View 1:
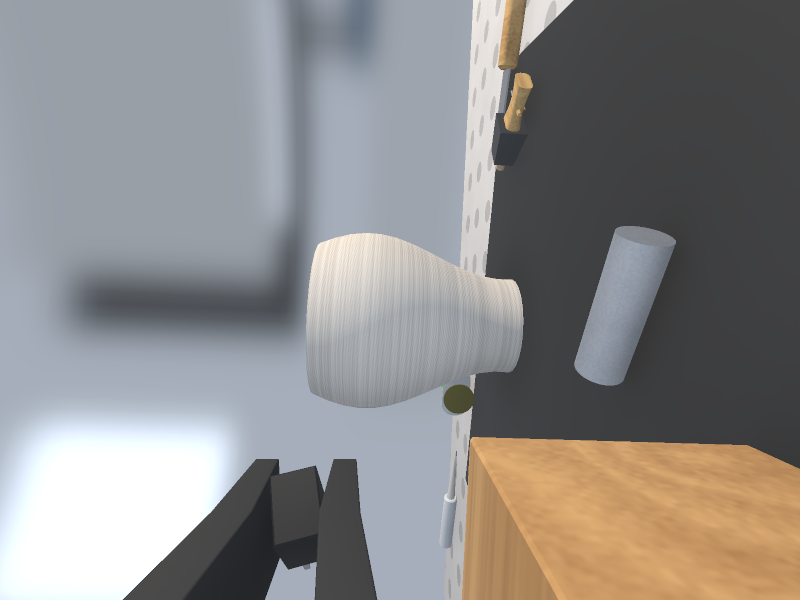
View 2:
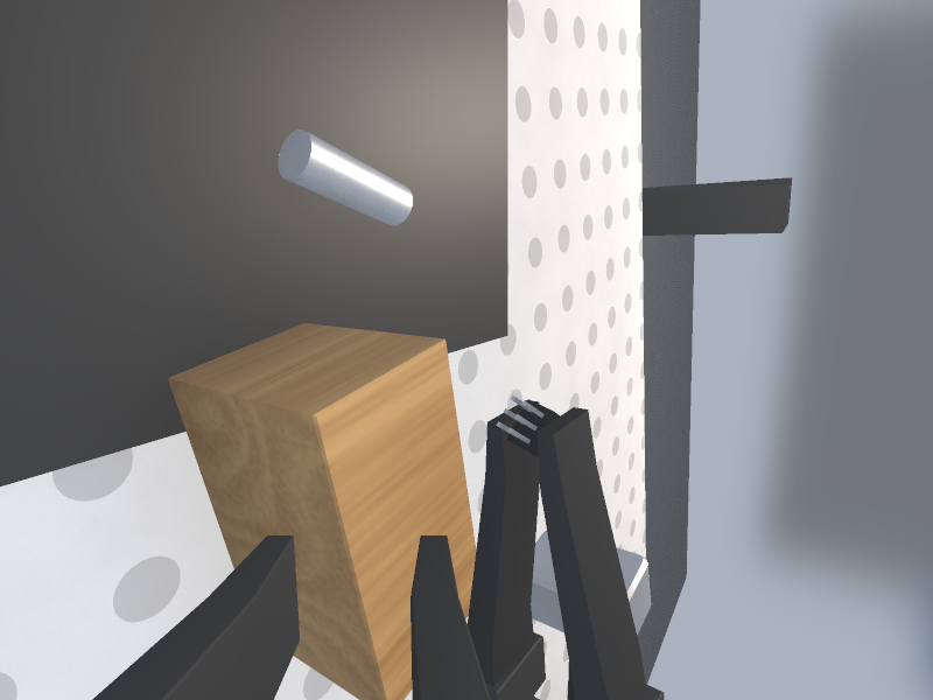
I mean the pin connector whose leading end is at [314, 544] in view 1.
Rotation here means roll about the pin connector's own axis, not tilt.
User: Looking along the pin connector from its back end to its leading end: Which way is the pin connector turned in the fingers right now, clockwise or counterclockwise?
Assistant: counterclockwise

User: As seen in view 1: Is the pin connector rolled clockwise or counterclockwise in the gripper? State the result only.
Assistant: counterclockwise

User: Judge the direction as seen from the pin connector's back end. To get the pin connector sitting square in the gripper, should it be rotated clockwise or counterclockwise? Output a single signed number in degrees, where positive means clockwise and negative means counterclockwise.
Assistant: +14
